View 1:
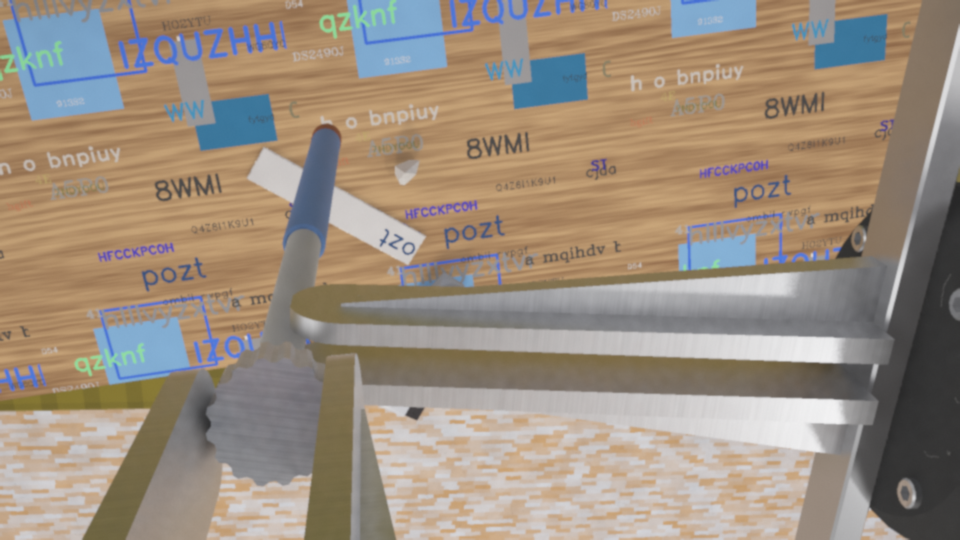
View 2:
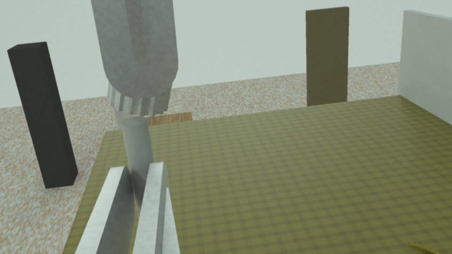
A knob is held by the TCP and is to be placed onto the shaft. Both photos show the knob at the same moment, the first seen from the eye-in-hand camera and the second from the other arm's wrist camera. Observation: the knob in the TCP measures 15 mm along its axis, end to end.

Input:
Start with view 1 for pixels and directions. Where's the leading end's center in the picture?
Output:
(276, 398)
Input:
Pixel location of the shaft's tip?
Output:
(272, 392)
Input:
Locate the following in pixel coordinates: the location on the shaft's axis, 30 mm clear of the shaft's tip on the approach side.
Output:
(245, 517)
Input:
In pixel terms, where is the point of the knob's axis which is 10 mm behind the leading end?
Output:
(274, 413)
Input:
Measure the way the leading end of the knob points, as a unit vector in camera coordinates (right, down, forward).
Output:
[-0.19, -0.06, 0.98]
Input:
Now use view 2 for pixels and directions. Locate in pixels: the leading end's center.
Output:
(137, 103)
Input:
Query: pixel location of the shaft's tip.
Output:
(134, 121)
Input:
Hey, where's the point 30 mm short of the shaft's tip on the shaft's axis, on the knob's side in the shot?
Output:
(114, 7)
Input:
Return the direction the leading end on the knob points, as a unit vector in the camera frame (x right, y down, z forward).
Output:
[-0.22, 0.89, 0.40]
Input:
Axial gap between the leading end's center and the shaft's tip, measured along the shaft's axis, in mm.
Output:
5.2 mm
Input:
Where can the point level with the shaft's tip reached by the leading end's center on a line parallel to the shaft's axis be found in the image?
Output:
(140, 121)
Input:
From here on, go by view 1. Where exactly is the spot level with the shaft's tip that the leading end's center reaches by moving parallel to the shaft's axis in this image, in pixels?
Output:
(279, 380)
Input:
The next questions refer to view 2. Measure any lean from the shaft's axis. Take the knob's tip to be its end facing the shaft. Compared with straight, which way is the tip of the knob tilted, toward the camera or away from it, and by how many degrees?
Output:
Away from the camera, 7°
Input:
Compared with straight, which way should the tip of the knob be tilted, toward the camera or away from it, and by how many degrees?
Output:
Toward the camera, 7°
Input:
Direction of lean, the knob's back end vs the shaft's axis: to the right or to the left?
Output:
right
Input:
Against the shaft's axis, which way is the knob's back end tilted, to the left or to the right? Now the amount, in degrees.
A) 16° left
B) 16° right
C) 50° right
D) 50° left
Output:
B
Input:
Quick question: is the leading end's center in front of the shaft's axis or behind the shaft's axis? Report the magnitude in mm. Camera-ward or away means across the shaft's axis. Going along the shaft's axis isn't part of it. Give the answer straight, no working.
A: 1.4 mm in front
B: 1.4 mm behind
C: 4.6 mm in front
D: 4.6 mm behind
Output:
A
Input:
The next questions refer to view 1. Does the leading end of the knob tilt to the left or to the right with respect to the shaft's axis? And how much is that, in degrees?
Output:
1° left
